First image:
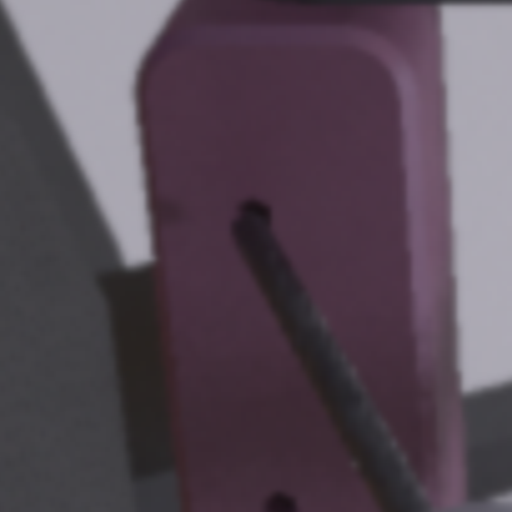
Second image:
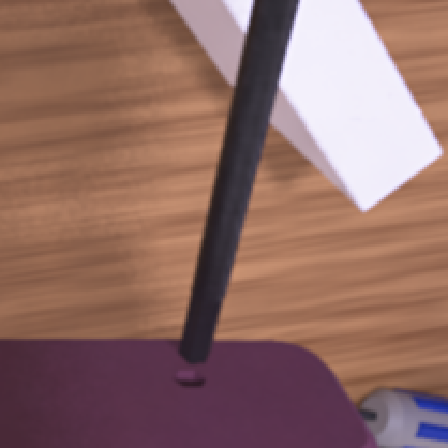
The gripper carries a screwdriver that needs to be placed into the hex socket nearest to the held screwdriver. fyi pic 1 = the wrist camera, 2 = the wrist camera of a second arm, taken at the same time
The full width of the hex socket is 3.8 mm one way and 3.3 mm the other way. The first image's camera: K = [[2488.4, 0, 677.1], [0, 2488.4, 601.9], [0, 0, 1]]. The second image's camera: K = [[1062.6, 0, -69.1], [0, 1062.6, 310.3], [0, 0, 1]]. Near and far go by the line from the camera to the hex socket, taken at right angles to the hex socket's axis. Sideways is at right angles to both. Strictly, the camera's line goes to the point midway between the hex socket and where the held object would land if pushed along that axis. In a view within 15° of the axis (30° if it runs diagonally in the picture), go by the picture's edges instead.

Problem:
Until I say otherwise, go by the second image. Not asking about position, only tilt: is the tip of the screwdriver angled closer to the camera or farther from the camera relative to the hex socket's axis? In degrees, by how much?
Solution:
19.8 degrees farther
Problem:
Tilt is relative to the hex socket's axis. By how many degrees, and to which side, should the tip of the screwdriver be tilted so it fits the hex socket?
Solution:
3.0° to the right
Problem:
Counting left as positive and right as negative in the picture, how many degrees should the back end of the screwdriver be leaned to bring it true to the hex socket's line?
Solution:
3.0°
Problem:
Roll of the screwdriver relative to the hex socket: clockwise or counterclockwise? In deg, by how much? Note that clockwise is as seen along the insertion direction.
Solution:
Unclear from this view: probably between 25.0 degrees clockwise and 6.0 degrees counterclockwise. A closer look or another angle would help.
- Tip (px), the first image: [247, 227]
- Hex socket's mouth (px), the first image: [253, 217]
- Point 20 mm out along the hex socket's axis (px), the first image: [218, 299]
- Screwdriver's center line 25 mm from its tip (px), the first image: [311, 340]
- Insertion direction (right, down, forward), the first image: [0.00, -0.48, 0.88]
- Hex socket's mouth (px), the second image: [189, 378]
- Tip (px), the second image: [193, 354]
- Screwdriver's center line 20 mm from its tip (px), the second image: [225, 216]
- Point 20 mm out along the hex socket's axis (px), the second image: [214, 206]
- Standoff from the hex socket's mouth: 3.1 mm
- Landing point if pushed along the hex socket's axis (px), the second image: [190, 378]
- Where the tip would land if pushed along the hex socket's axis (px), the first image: [253, 216]
